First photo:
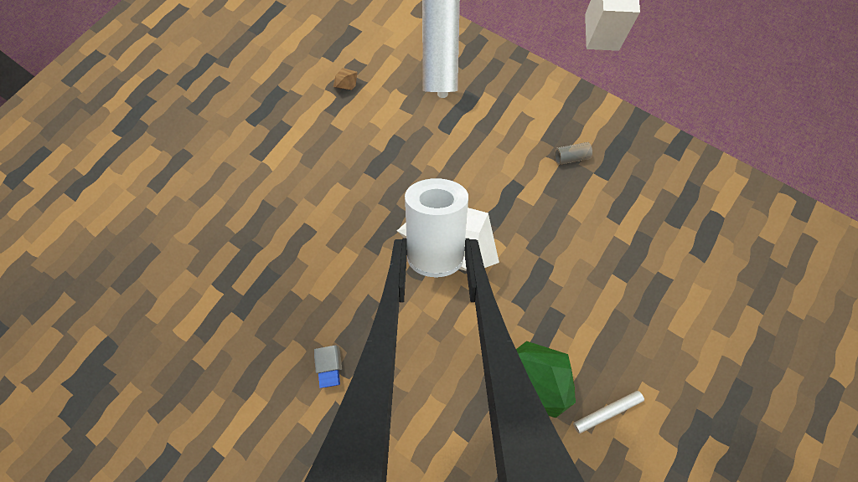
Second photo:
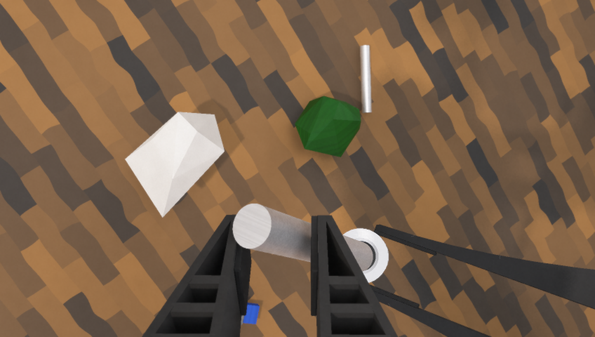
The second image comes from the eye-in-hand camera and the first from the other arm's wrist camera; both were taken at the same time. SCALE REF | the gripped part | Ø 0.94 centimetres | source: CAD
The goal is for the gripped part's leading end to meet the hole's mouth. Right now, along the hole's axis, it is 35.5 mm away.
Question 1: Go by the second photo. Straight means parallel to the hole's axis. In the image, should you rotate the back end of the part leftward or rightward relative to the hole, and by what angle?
Rightward, 17°
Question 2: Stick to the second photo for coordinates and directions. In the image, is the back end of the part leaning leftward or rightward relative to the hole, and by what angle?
Leftward, 17°
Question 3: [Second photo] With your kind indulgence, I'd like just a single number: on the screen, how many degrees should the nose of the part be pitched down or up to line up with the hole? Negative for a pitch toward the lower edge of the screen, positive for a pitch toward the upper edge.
+6°
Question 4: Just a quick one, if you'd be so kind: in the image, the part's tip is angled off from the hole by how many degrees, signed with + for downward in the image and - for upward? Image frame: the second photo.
+6°
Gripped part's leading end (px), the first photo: x=440, y=90
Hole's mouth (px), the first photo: x=436, y=195
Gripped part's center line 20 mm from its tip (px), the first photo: x=440, y=6
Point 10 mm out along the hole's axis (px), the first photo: x=437, y=169
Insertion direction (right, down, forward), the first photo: [0.00, 0.75, 0.66]
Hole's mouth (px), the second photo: x=360, y=255
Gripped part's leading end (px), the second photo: x=358, y=256
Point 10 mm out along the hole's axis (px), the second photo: x=358, y=255
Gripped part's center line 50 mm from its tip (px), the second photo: x=280, y=234
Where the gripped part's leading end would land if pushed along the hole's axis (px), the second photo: x=364, y=256
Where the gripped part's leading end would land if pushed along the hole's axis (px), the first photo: x=437, y=198
